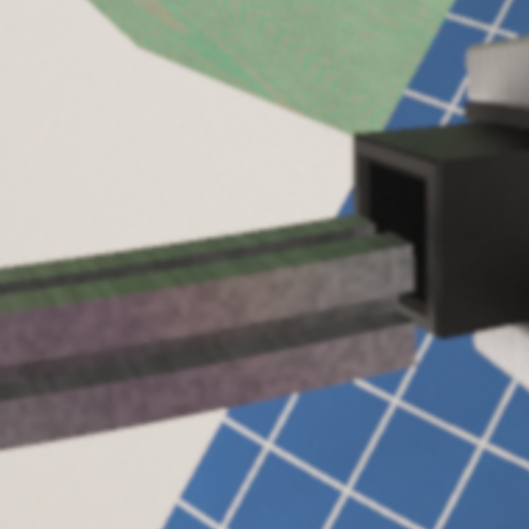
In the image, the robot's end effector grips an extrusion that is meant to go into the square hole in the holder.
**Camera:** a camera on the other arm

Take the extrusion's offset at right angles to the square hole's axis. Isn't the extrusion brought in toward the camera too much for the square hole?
Yes
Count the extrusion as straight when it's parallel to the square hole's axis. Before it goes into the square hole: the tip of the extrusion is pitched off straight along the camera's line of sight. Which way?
Toward the lens
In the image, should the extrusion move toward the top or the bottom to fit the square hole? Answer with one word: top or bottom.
top
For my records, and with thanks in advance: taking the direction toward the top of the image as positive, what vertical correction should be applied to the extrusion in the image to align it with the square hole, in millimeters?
+4.4 mm
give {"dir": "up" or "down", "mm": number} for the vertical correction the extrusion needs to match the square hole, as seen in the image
{"dir": "up", "mm": 4.4}
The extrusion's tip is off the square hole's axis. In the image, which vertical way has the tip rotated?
Up
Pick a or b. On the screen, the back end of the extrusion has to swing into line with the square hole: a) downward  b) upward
b
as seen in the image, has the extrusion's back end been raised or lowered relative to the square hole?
it's been lowered.
